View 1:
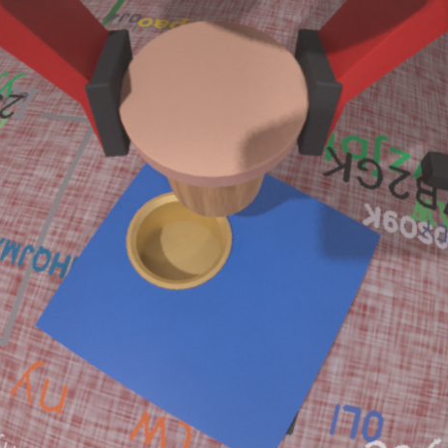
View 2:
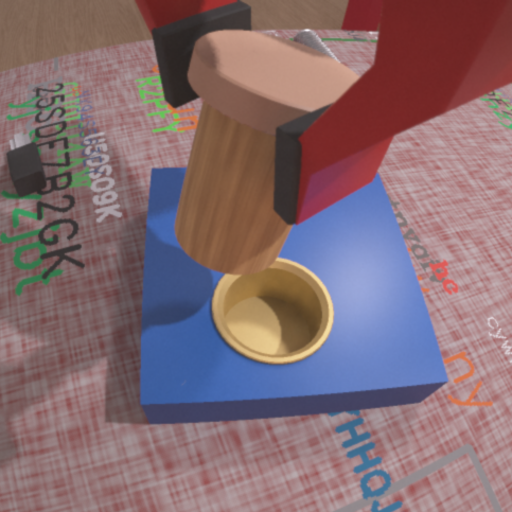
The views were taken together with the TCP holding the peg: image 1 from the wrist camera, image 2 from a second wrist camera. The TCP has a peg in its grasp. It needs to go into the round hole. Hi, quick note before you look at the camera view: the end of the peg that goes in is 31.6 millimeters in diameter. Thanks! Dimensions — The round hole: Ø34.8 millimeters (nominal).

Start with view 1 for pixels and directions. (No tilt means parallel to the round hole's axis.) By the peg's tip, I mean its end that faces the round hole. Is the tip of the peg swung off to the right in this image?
Yes.
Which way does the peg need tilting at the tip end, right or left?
Left
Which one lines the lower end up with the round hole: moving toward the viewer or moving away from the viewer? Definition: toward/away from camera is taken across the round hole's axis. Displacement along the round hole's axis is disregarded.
toward
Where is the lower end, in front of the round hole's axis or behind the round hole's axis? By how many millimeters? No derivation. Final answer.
10 mm behind
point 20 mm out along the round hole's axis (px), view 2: [283, 272]
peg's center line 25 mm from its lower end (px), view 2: [250, 169]
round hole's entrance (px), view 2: [274, 305]
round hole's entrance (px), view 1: [178, 237]
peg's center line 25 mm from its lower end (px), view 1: [214, 144]
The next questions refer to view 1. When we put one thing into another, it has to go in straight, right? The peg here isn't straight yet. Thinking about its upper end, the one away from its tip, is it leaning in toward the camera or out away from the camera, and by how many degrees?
In toward the camera, 12 degrees.
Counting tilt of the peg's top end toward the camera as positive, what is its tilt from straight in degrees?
12°
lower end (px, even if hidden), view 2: [226, 237]
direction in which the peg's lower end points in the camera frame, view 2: [-0.30, 0.57, 0.77]
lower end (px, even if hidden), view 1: [215, 174]
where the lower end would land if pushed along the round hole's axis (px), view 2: [222, 289]
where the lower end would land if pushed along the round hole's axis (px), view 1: [215, 211]
